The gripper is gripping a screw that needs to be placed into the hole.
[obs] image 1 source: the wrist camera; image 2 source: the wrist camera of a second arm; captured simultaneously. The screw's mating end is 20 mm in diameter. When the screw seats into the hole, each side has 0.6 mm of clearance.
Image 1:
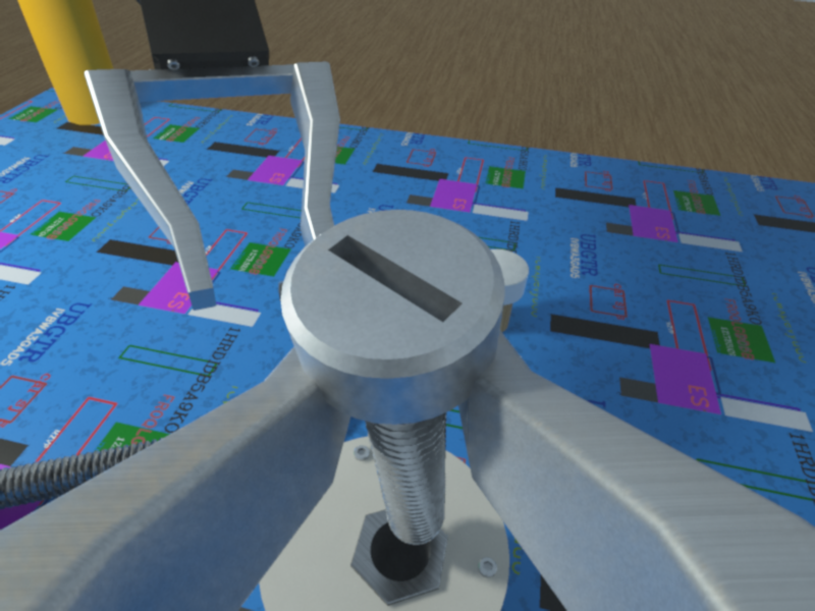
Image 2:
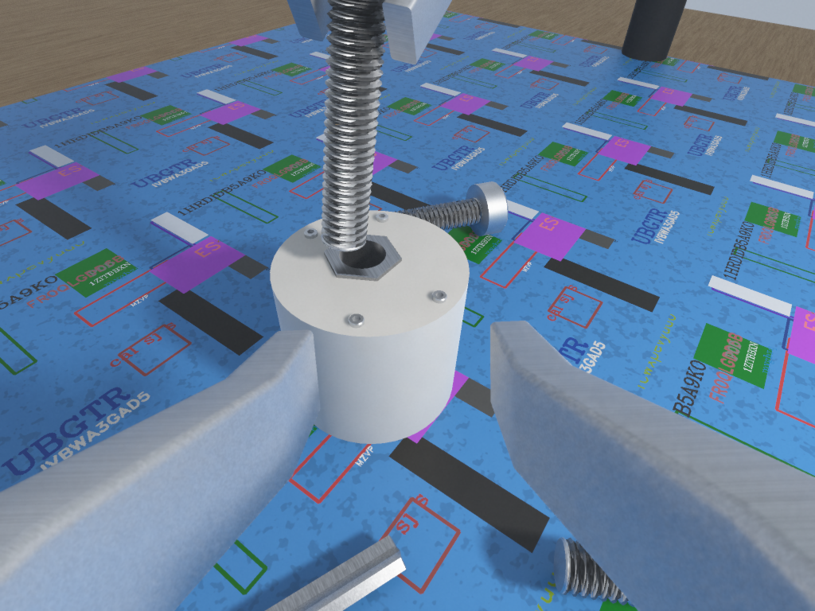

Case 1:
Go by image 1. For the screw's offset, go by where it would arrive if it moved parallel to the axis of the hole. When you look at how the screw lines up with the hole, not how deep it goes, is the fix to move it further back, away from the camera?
No
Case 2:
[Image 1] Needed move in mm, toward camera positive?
7 mm
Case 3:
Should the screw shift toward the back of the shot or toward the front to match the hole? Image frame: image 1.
Toward the front
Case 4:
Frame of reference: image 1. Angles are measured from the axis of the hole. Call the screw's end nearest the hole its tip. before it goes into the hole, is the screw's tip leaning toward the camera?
no
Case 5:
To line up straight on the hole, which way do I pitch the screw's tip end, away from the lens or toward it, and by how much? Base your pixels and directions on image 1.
Toward the lens, 6°
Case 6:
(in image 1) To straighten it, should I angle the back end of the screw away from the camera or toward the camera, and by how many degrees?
Away from the camera, 6 degrees
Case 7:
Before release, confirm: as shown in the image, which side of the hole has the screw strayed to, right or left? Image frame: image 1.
Right
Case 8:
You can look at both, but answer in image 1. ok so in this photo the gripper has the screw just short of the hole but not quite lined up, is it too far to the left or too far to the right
too far to the right
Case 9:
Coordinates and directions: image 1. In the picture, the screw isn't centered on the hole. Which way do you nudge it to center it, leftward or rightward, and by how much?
Leftward, 5 mm
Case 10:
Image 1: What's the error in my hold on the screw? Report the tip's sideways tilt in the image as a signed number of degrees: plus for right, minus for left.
4°
